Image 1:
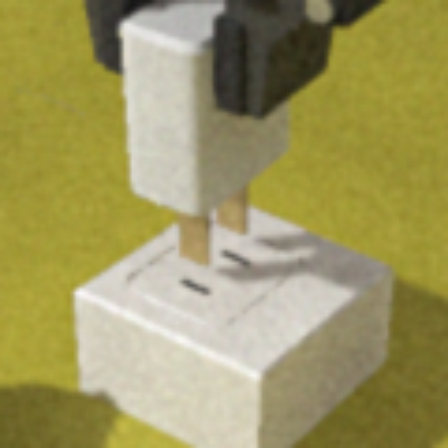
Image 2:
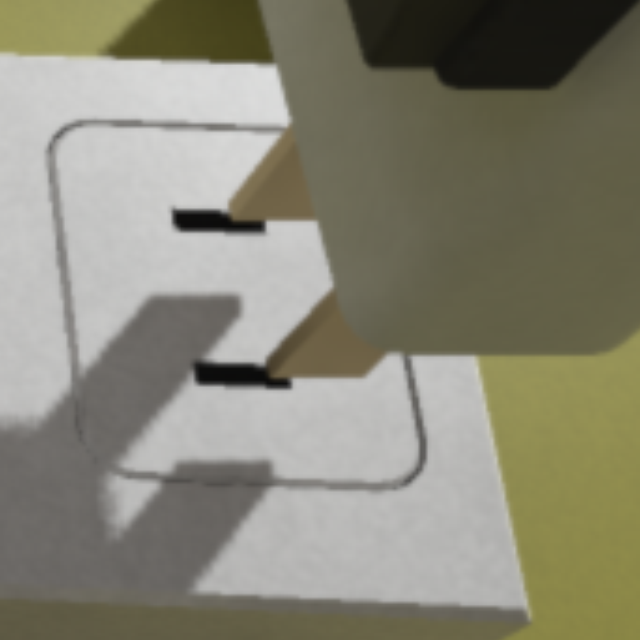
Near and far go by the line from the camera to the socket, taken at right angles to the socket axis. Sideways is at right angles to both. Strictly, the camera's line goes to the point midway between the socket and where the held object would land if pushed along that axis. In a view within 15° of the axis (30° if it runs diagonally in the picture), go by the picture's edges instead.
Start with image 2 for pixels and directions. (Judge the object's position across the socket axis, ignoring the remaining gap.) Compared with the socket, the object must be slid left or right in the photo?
Left

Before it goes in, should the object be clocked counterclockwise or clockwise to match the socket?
clockwise

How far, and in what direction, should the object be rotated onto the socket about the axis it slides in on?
3.1 degrees clockwise

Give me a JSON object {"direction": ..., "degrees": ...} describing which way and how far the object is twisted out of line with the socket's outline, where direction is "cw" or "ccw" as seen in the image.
{"direction": "ccw", "degrees": 3.1}
